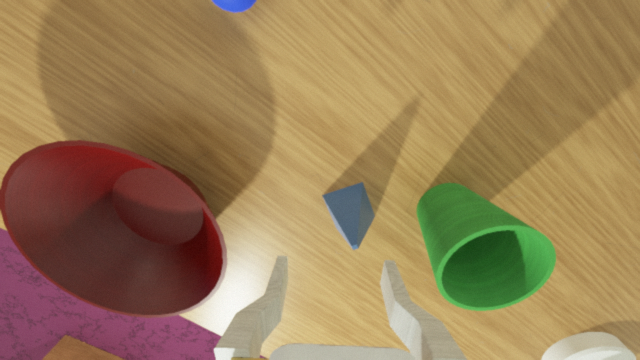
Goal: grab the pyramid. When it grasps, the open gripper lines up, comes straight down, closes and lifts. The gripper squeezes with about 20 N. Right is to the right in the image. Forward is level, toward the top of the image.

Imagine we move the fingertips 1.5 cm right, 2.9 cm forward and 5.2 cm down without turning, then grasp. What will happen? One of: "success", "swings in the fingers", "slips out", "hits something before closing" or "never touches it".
never touches it

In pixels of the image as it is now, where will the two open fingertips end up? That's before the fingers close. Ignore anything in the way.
[316, 187] and [393, 190]

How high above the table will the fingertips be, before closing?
3.5 cm

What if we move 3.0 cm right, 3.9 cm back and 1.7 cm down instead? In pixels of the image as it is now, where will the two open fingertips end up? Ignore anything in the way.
[334, 292] and [413, 295]

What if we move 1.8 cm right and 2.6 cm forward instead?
[317, 234] and [419, 239]
